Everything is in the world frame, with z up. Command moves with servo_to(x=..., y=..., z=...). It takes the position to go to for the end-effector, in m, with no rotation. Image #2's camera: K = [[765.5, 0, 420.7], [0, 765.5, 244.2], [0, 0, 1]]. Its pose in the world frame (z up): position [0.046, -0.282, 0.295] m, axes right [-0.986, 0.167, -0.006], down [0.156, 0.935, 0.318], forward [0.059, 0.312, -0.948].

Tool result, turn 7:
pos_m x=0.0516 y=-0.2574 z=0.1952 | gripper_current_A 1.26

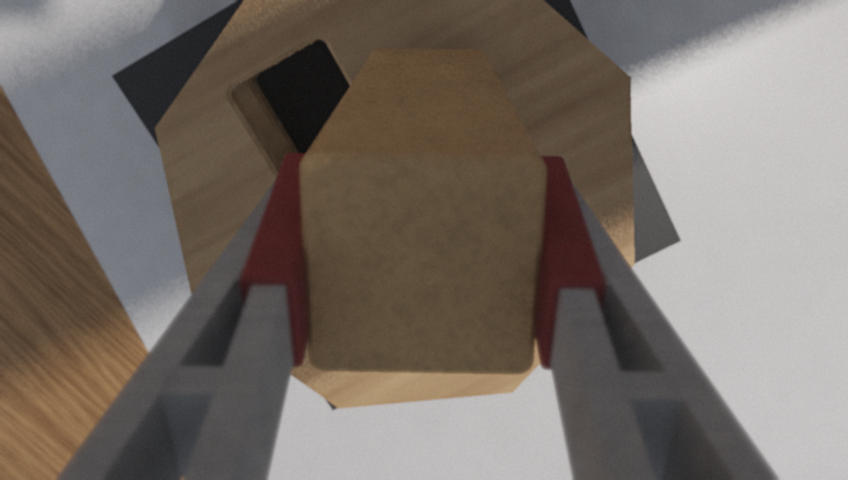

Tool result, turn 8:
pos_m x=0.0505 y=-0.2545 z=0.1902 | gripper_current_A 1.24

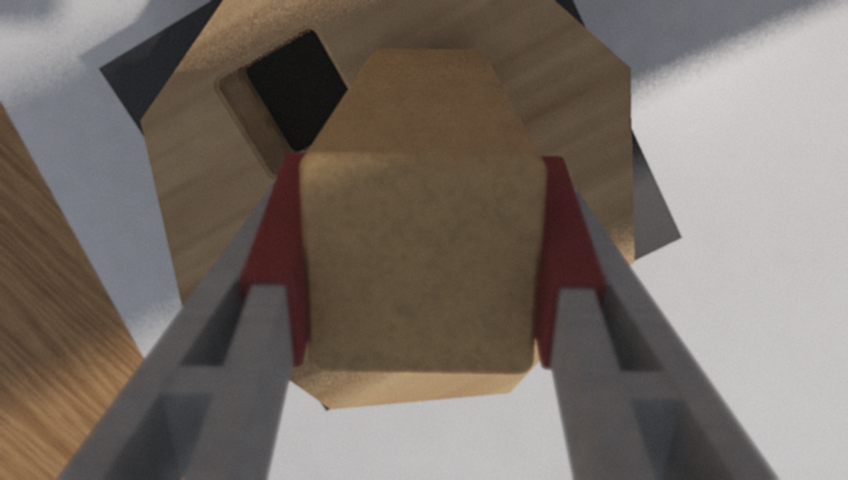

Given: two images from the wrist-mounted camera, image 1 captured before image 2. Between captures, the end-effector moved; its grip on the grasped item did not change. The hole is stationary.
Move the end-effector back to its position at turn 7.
servo_to(x=0.0516, y=-0.2574, z=0.1952)
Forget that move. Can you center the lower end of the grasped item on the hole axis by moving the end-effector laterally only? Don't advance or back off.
servo_to(x=0.0827, y=-0.2596, z=0.1902)
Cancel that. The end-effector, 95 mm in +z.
servo_to(x=0.0505, y=-0.2545, z=0.2852)
